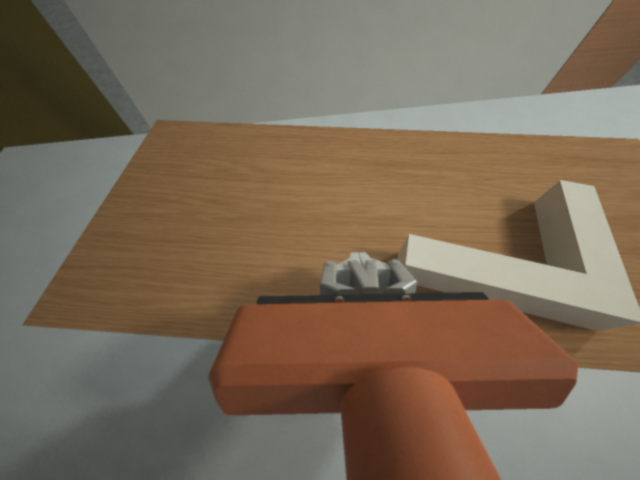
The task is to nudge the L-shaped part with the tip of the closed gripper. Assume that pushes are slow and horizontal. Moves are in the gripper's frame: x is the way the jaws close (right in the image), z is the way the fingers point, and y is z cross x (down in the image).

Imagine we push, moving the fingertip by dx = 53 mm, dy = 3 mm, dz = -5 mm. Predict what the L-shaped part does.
It slides along with almost no turn.

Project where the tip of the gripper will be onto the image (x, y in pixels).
(434, 272)

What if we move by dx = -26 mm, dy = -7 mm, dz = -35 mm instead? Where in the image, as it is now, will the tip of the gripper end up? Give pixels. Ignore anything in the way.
(321, 288)

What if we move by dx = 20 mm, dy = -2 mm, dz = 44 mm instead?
(372, 237)

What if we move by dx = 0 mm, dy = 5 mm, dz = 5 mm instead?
(355, 268)

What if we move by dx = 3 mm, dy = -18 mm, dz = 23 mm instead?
(357, 231)
